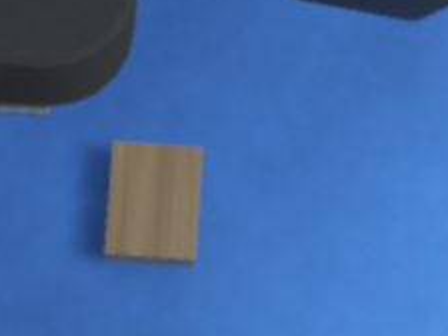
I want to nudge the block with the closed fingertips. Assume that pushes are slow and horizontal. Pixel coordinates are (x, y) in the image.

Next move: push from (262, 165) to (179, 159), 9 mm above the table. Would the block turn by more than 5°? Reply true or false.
true
